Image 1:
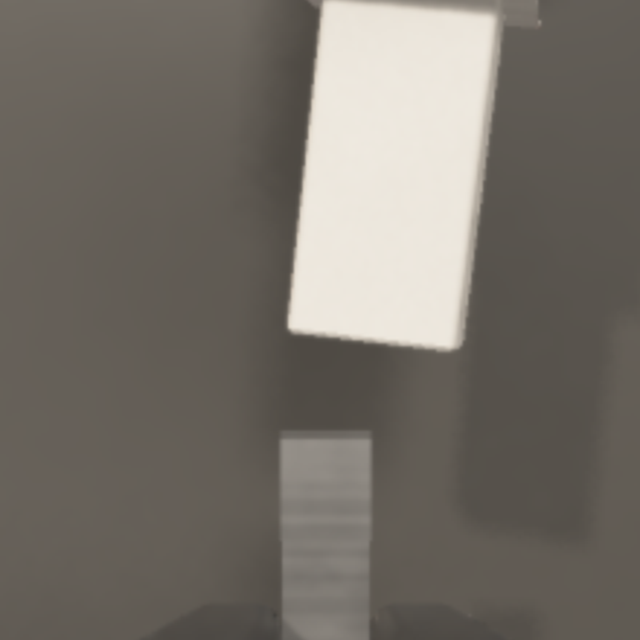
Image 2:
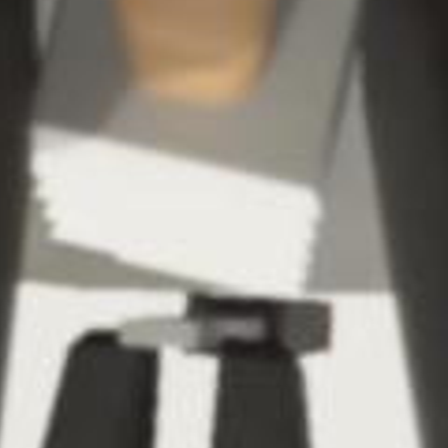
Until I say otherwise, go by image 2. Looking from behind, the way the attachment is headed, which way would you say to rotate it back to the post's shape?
Counterclockwise.
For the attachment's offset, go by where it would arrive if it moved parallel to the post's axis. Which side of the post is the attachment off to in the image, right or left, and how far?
Right, 4.3 mm
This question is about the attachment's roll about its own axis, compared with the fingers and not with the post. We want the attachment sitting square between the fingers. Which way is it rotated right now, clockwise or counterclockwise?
Right now it's rotated clockwise, by 14.8°.
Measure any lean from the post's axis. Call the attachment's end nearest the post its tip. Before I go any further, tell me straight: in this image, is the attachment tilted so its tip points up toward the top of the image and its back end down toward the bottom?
No
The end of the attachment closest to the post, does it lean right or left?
It leans left.
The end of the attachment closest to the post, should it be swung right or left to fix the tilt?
It should be swung right.
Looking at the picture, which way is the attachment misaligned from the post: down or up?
Up
